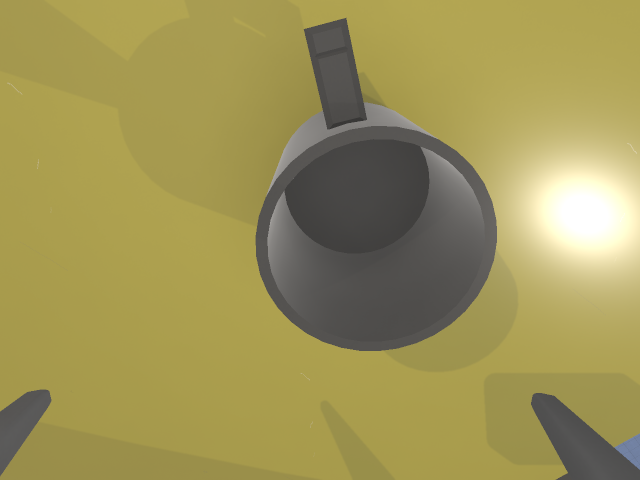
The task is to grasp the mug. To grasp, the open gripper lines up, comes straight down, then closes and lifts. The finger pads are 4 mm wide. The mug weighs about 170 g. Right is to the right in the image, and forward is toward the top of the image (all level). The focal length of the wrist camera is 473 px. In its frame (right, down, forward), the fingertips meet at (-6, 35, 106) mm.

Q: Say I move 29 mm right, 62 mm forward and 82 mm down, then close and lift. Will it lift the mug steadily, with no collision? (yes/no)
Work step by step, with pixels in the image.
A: Open fingertips: (226, 86) and (542, 90)
Their height above the table: 36 mm
Way in: clear.
The fingers overlap it by 29 mm from their tips.
Width at the pads: 11 mm
Once gripped, the pads press on it head-on.
Weight: about 170 g
Center of mass: (359, 190), 38 mm horizontally from the middle of where it's gripped
The pads can hold that.
Answer: yes

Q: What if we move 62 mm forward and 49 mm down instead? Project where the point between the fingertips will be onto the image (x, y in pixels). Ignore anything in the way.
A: (296, 94)

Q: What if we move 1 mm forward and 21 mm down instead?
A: (294, 342)

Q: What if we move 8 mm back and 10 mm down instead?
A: (294, 397)

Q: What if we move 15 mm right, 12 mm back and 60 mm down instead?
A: (343, 312)
